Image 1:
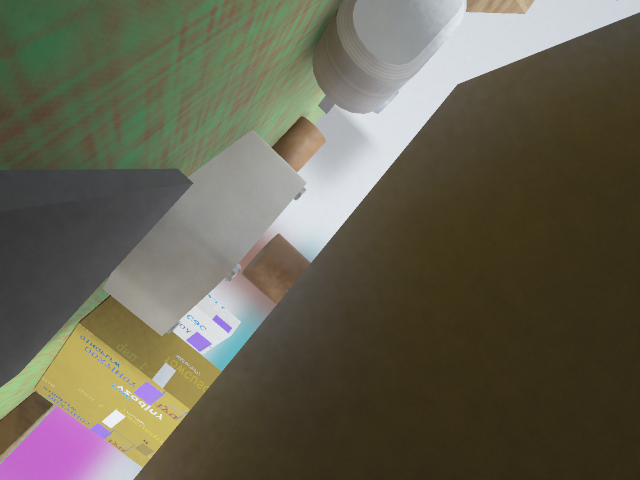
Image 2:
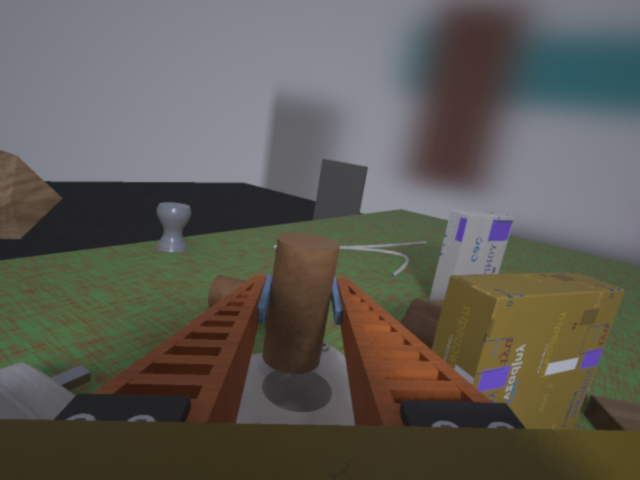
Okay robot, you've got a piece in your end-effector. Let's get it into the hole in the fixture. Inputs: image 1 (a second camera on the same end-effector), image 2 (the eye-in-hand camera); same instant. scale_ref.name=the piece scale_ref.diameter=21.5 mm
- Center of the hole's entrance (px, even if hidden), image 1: (237, 255)
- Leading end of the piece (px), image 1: (260, 253)
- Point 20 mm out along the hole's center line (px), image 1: (277, 291)
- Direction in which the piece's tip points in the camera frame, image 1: [-0.72, -0.68, -0.17]
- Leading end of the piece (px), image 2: (291, 357)
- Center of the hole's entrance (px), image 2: (297, 388)
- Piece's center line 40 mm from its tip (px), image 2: (306, 254)
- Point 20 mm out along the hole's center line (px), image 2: (305, 337)
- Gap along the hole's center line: 6.3 mm
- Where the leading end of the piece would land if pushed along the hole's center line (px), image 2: (288, 371)
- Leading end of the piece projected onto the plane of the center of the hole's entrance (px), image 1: (248, 242)

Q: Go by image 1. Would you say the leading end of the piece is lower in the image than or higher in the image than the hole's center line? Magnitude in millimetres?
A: Higher, 6.3 mm

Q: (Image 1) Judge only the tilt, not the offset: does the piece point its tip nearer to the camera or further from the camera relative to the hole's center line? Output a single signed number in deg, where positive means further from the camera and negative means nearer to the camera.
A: 0

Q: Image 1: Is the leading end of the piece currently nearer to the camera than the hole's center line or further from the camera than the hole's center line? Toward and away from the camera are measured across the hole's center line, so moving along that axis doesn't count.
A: Further
